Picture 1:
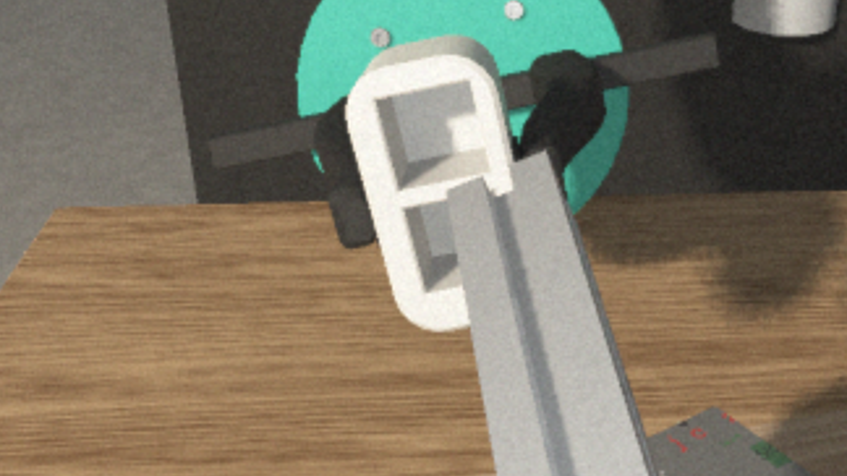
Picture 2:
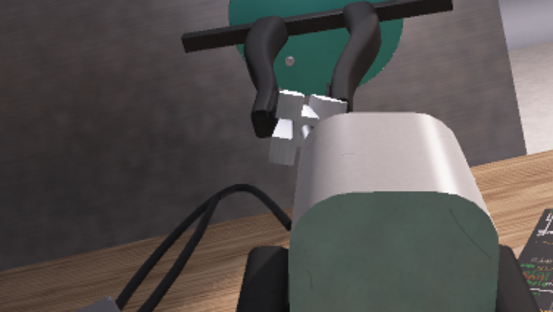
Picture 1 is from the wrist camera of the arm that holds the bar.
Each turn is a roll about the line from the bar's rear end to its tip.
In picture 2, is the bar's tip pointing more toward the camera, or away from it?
Toward

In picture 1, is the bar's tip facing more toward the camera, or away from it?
Away

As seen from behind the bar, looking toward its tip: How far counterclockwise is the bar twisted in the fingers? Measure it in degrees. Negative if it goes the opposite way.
+17.6
